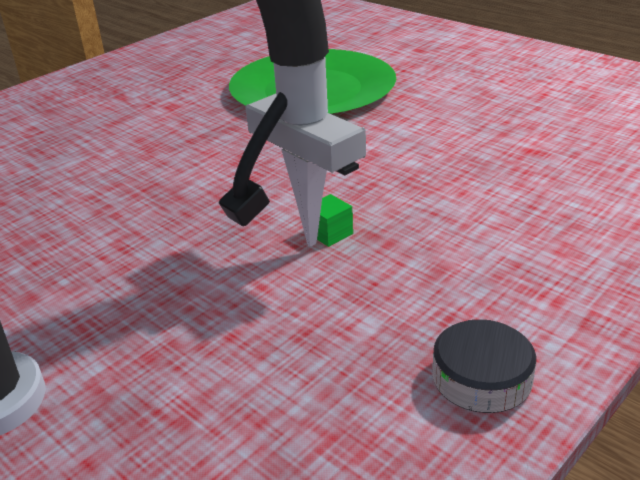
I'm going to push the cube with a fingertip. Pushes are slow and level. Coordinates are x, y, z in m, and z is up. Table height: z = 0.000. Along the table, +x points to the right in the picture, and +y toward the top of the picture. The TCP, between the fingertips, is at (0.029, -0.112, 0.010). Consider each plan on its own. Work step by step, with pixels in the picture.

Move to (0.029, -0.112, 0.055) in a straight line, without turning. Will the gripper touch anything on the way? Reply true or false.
Path of the gripper's tip: (312, 244) to (309, 209)
Height above the table: 0.010 m to 0.055 m
Nothing is in the way.
Answer: false

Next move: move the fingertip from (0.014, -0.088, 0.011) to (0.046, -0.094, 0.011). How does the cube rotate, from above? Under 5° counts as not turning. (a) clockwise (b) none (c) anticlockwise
Center of mass: (329, 220)
Path: (299, 231) to (327, 233)
Looking along the push, its line passes 0.015 m right of the center of mass.
Pushing on the right turns it counterclockwise.
Answer: c

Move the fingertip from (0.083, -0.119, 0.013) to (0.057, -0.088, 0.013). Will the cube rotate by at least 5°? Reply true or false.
Center of mass: (329, 220)
Path: (361, 243) to (337, 229)
The line of the push goes through the center of mass.
That leaves almost no lever to turn it.
Answer: false

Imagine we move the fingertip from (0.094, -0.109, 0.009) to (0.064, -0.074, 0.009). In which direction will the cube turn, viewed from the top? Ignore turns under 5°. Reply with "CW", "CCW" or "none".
Center of mass: (329, 220)
Path: (371, 240) to (343, 223)
Looking along the push, its line passes 0.015 m right of the center of mass.
Pushing on the right turns it counterclockwise.
Answer: CCW

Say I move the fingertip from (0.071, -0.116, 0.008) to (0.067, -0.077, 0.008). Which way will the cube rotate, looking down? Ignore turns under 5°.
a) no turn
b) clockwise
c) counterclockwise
Center of mass: (329, 220)
Path: (350, 246) to (346, 226)
Looking along the push, its line passes 0.018 m right of the center of mass.
Pushing on the right turns it counterclockwise.
Answer: c
